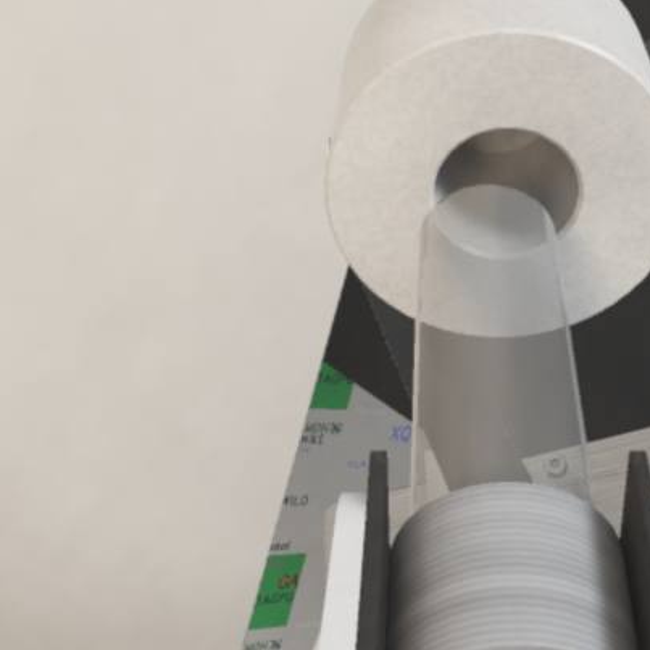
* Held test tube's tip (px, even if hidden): [486, 237]
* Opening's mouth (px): [506, 195]
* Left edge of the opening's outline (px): [433, 201]
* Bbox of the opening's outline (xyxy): [433, 131, 578, 255]
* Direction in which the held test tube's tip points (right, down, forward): [0.00, -0.53, 0.85]
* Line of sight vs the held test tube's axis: 35 degrees
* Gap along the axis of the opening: 7.3 mm
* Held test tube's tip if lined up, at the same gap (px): [509, 228]
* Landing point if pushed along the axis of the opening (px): [484, 203]
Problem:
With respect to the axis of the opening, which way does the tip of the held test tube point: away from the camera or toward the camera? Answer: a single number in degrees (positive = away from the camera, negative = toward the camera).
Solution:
-2
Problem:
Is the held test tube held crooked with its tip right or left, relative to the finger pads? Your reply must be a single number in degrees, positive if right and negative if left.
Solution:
0
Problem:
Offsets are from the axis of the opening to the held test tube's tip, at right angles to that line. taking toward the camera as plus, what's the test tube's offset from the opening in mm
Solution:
-0.9 mm
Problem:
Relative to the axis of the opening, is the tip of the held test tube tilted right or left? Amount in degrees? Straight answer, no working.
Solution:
0 degrees
